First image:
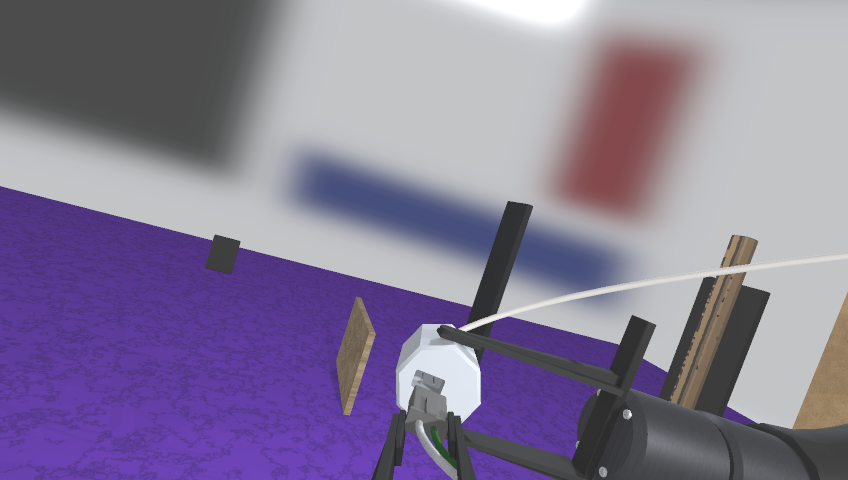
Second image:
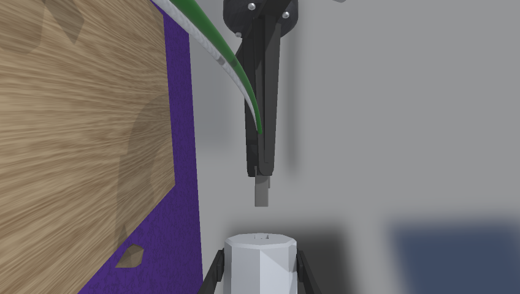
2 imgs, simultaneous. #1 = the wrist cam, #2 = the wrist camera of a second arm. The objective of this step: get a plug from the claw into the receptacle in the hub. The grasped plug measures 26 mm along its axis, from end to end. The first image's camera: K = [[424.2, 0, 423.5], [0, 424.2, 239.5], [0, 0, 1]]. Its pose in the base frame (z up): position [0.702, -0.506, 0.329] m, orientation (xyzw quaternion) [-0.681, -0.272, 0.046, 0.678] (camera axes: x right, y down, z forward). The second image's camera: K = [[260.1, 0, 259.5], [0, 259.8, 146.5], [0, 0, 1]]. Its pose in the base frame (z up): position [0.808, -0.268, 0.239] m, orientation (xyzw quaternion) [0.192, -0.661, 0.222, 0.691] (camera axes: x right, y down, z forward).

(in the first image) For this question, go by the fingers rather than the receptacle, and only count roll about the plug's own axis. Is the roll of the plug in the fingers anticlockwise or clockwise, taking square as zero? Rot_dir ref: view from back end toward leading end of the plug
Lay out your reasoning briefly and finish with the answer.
Across its leading end, its midline runs from (411, 393) to (443, 405)
Square in the fingers, that would run from (410, 398) to (444, 399)
So it's rolled about 20° clockwise
Answer: Clockwise
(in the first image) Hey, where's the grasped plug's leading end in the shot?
(427, 399)
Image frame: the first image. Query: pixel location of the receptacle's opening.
(427, 383)
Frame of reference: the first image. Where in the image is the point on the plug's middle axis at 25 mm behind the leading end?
(426, 425)
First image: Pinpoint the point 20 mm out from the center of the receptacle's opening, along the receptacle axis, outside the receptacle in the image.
(427, 399)
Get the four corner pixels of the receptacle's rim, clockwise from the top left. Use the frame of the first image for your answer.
(416, 369), (445, 380), (439, 397), (410, 385)
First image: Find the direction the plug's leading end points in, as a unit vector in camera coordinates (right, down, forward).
[0.03, -0.03, 1.00]
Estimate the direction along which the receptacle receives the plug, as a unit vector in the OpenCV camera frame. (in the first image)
[0.03, -0.03, 1.00]
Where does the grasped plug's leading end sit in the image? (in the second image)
(261, 206)
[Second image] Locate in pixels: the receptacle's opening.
(261, 236)
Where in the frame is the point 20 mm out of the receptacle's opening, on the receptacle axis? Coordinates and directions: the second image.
(261, 205)
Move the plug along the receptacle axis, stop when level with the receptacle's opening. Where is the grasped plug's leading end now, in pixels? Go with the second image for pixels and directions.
(261, 236)
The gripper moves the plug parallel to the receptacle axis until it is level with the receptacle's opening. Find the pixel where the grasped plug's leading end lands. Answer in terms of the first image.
(428, 383)
